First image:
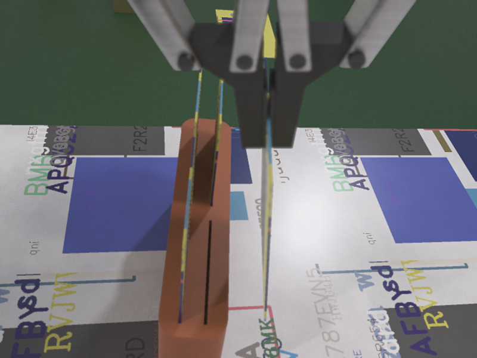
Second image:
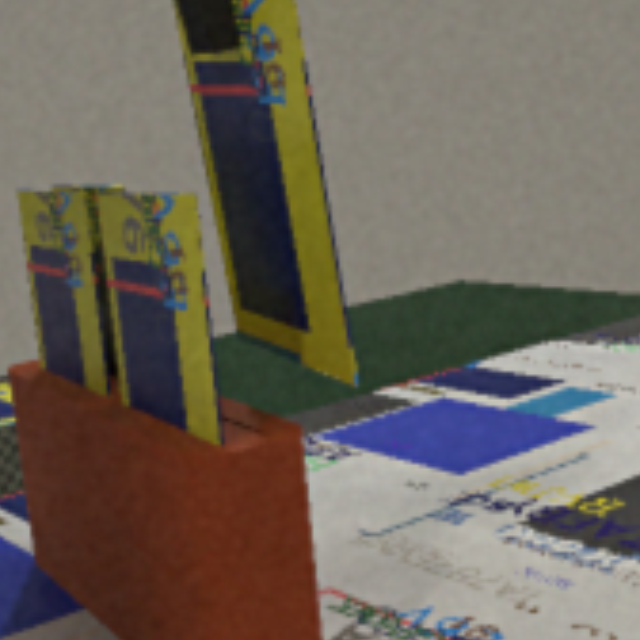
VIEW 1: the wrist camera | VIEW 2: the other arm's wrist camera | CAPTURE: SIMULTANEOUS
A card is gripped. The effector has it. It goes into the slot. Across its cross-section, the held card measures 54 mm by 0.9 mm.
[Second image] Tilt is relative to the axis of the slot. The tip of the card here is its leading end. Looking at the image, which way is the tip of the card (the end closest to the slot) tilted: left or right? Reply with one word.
right
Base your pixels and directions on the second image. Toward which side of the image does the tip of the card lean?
Right
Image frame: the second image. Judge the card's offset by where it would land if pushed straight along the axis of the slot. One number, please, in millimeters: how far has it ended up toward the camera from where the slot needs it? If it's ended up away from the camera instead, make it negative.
-10.0 mm
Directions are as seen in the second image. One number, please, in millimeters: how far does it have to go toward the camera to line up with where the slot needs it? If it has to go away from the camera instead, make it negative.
+10.0 mm
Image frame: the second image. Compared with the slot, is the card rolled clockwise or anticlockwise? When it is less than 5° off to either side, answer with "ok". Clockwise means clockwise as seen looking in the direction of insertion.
ok
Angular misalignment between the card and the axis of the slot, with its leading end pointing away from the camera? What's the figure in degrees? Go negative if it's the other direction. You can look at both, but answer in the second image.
+8
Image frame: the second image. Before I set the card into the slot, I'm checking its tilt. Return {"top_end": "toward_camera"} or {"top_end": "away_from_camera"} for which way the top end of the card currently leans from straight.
{"top_end": "toward_camera"}
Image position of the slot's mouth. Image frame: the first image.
(208, 267)
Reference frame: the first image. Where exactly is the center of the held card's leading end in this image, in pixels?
(263, 262)
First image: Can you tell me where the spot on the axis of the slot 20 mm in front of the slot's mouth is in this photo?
(211, 240)
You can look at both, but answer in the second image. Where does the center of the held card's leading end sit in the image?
(293, 360)
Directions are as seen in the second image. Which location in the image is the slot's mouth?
(209, 412)
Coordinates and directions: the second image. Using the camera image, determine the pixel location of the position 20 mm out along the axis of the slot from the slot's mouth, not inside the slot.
(199, 327)
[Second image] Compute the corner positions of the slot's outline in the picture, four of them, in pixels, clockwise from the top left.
(160, 395), (165, 394), (267, 433), (261, 434)
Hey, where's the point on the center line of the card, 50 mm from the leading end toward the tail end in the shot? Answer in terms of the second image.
(256, 153)
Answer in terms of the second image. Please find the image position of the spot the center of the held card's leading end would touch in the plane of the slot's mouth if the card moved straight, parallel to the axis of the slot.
(296, 393)
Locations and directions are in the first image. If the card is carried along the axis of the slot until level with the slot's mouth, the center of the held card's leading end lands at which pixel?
(260, 272)
